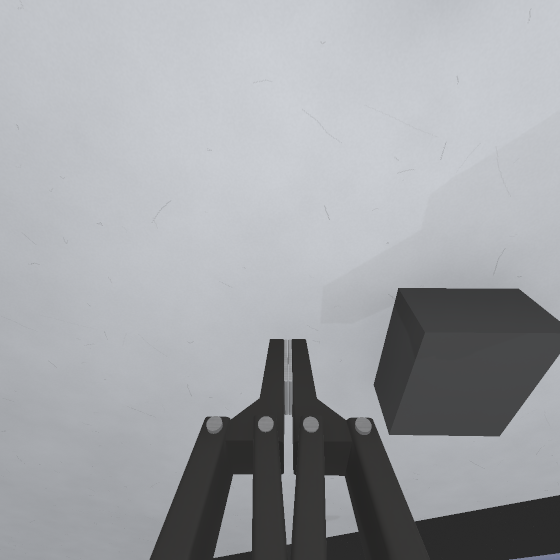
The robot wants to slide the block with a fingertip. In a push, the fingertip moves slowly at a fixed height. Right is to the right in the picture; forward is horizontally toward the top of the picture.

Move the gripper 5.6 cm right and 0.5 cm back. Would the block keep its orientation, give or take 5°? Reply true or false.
true

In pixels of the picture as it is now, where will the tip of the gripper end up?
(416, 365)

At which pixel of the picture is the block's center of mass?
(450, 365)

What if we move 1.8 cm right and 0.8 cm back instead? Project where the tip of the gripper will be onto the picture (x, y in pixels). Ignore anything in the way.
(329, 370)

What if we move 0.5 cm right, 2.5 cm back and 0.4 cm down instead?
(296, 386)

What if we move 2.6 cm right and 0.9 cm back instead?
(345, 372)

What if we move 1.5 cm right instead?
(323, 357)

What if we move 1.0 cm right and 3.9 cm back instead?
(306, 411)
